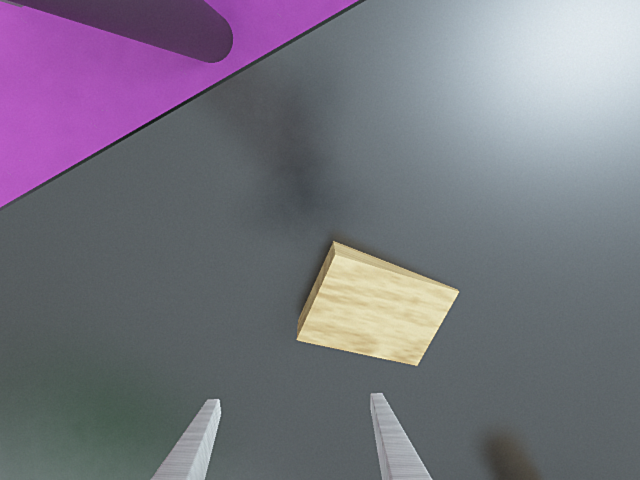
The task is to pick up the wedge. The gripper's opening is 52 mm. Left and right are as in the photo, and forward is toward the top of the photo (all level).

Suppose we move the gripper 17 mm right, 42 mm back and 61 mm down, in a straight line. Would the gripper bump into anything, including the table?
No.

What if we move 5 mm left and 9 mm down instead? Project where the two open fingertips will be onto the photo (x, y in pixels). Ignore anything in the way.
(211, 389) and (354, 384)

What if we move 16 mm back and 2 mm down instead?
(224, 439) and (368, 434)
